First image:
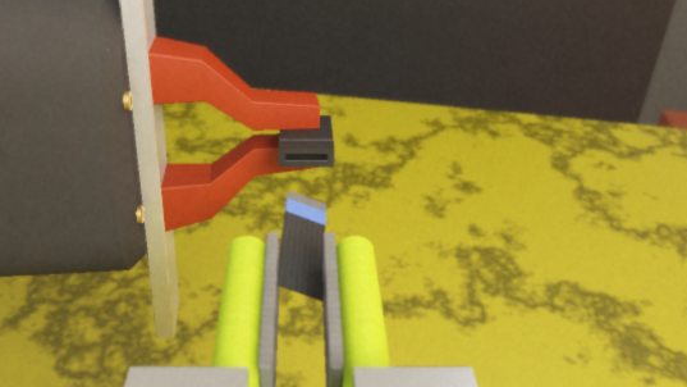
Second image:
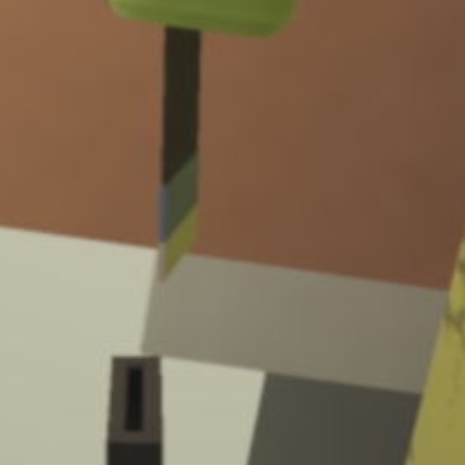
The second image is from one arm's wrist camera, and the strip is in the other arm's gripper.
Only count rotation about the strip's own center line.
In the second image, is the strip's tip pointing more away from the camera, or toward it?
Away
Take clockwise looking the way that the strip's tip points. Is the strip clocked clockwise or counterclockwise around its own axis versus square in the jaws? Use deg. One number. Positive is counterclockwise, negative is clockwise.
-21
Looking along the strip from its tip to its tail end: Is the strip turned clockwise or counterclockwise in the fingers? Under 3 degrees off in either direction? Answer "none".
Counterclockwise
